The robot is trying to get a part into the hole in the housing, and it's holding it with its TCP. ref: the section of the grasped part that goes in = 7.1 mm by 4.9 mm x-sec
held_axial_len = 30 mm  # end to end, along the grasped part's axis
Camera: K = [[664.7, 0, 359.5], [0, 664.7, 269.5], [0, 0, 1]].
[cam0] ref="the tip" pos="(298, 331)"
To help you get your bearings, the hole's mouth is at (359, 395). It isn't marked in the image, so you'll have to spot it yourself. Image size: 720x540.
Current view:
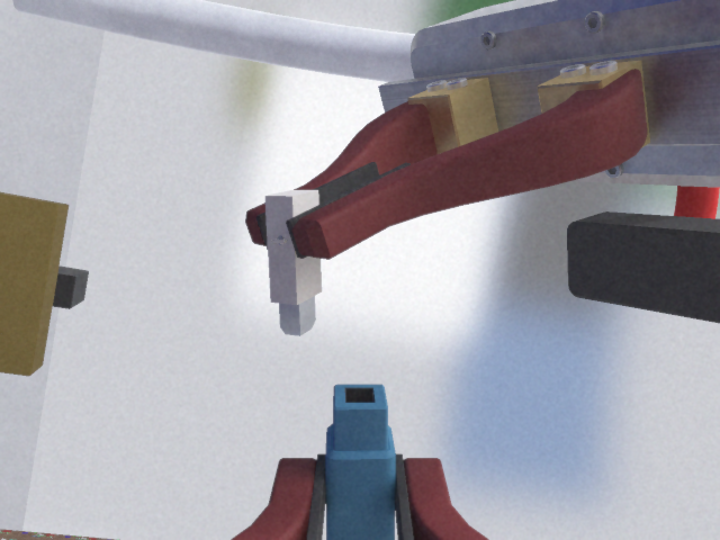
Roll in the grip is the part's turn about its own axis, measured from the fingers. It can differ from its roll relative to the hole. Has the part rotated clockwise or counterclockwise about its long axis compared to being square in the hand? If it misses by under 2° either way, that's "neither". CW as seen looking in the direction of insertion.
counterclockwise
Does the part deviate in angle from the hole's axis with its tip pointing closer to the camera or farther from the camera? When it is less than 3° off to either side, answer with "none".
none
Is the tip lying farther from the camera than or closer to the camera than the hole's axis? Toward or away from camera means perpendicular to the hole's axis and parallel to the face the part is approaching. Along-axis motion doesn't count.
farther
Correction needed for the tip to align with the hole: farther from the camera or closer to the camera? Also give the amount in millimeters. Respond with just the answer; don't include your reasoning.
closer, 15 mm
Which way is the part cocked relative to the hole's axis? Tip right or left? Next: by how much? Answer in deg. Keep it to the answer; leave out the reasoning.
right, 1°
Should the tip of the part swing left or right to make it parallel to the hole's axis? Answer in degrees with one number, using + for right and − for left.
-1
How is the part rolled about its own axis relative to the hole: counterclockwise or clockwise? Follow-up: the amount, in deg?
clockwise, 25°
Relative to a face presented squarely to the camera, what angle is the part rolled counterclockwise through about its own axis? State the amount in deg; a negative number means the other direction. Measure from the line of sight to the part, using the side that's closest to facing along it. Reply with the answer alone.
-29
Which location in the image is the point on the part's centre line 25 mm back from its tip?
(293, 215)
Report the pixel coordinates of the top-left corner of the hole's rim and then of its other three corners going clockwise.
(345, 388), (372, 387), (374, 402), (346, 402)
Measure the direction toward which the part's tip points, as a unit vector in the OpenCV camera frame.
[0.02, 0.98, 0.22]
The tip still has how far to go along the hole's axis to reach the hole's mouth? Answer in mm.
9 mm
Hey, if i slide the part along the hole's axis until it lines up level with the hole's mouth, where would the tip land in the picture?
(299, 371)
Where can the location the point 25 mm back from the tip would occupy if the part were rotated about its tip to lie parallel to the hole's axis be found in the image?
(296, 215)
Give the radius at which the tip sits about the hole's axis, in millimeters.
19 mm
